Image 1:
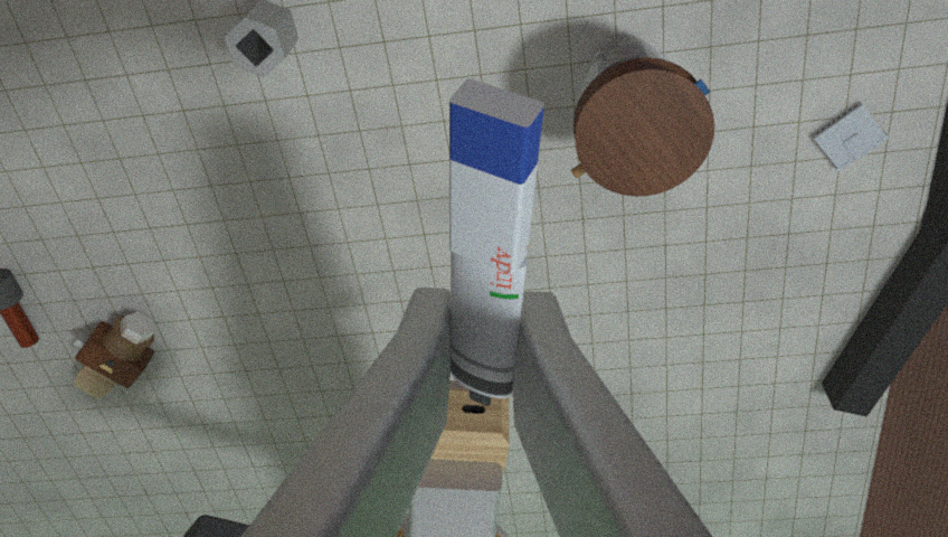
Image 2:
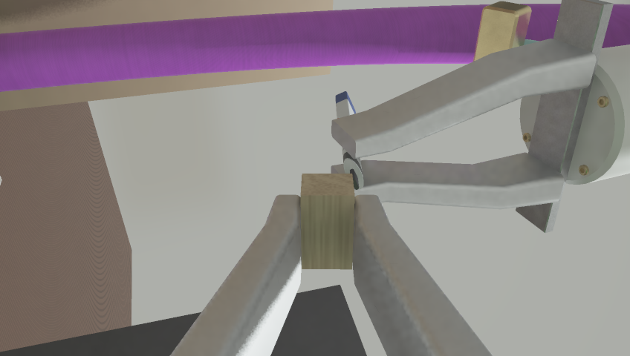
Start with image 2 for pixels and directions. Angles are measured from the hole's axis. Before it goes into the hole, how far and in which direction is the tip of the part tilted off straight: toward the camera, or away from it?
2° away from the camera

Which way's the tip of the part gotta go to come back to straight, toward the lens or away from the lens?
Toward

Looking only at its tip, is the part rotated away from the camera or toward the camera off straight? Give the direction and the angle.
Away from the camera, 2°

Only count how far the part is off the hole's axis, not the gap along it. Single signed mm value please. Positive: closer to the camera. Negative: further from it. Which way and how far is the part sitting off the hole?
-1.2

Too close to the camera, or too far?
Too far.

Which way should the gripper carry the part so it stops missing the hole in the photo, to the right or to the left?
It should carry it to the left.
